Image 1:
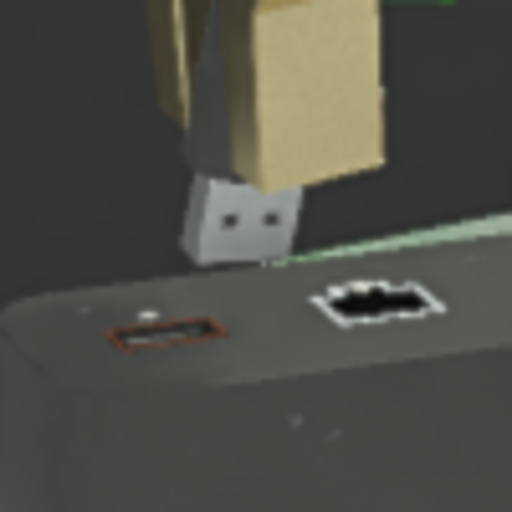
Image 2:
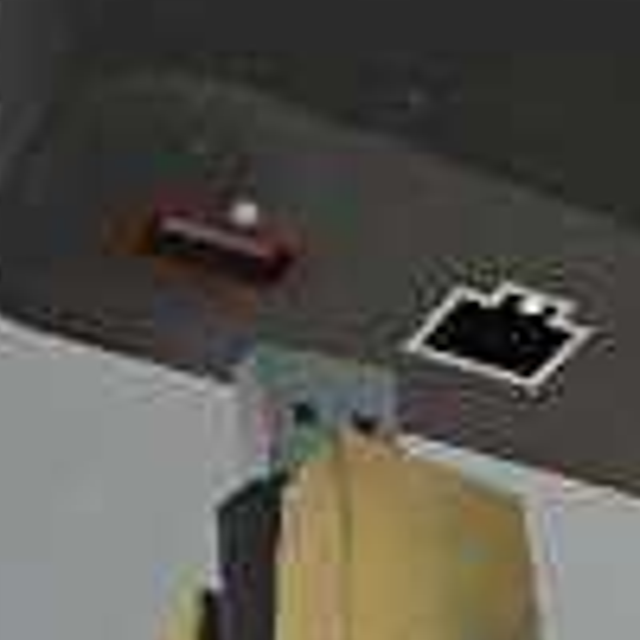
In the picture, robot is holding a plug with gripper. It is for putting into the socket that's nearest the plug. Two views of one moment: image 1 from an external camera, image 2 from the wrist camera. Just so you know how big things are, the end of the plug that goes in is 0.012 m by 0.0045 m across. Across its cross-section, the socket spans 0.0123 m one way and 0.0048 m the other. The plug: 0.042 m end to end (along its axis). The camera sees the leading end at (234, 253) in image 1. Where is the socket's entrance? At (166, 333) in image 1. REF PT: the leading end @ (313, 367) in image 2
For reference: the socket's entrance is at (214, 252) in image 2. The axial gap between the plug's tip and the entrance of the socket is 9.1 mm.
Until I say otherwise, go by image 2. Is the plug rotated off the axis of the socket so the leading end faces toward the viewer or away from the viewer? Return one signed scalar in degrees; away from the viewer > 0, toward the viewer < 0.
-10

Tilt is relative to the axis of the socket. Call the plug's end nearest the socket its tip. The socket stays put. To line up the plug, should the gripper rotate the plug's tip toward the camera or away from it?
Rotate the tip 10° away from the camera.

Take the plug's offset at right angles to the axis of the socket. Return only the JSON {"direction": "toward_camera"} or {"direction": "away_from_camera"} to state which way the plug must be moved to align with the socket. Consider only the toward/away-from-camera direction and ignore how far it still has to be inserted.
{"direction": "toward_camera"}

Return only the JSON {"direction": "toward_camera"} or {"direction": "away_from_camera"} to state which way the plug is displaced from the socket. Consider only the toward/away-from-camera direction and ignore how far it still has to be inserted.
{"direction": "away_from_camera"}

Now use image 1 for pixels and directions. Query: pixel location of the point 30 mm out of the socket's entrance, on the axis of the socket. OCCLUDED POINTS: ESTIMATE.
(175, 90)

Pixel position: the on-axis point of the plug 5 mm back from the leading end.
(242, 215)

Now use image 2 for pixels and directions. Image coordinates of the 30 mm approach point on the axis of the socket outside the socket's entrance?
(236, 574)

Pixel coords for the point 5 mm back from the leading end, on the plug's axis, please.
(318, 424)

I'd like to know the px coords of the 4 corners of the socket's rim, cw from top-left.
(157, 211), (296, 254), (268, 291), (131, 249)

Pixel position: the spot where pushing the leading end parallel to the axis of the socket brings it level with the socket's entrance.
(303, 280)

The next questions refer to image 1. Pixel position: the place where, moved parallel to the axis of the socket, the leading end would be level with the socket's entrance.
(231, 325)
